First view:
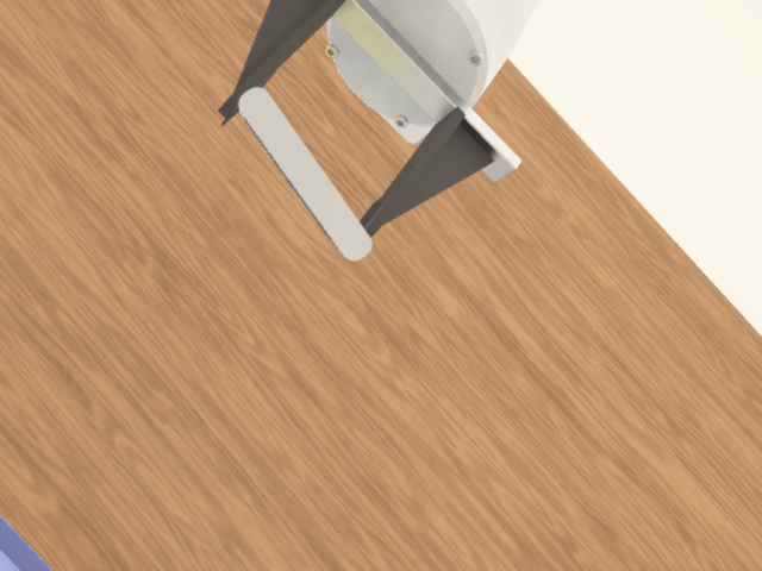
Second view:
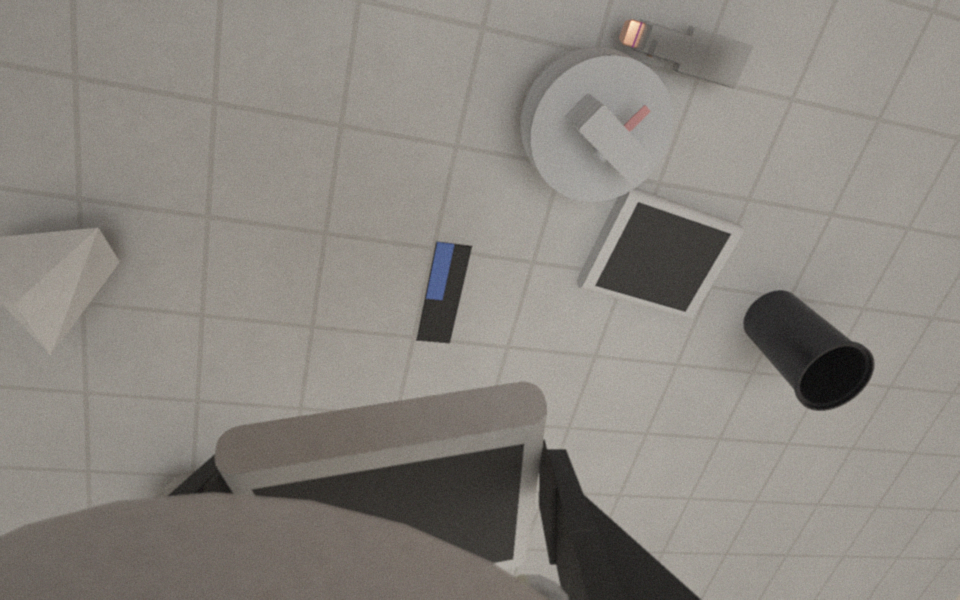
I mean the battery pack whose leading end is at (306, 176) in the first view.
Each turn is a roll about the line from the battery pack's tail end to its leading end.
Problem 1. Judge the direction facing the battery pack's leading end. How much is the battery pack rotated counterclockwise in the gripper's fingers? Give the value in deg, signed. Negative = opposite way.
-11
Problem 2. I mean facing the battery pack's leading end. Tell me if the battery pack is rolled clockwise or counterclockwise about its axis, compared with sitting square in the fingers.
Clockwise
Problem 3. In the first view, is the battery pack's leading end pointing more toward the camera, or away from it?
Toward
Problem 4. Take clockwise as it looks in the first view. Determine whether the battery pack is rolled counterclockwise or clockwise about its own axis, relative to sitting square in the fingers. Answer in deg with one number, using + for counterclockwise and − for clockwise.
-11
